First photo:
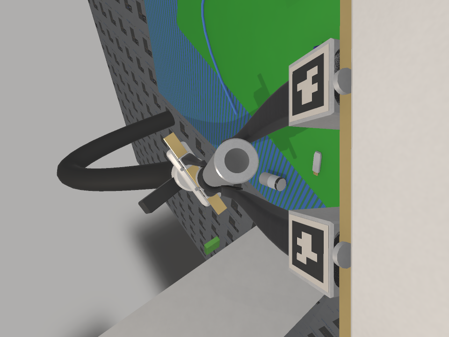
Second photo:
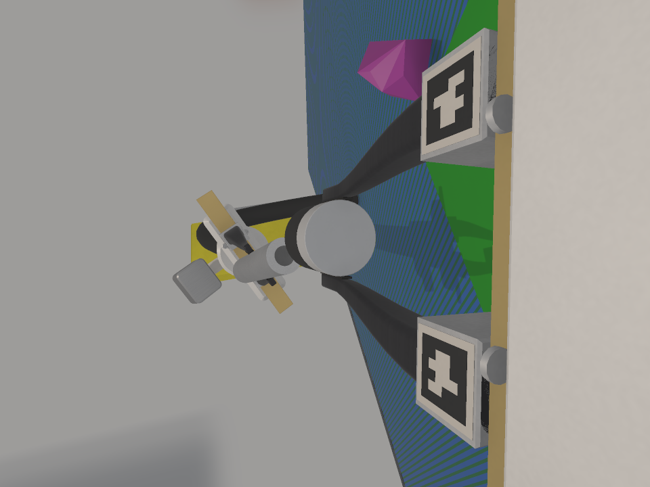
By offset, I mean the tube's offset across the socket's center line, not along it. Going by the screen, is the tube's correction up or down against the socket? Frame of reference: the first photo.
The correction is down on the screen.
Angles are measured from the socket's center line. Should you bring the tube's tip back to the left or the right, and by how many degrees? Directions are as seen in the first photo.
The left, 9°
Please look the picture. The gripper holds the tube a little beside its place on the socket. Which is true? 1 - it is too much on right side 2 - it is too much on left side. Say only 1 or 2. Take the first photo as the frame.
2
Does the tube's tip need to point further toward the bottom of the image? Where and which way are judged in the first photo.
No
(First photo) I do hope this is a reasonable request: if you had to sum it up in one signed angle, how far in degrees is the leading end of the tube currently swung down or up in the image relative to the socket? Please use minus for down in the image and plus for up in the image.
-5°
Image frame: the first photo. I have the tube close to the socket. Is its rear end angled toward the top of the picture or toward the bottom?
Top
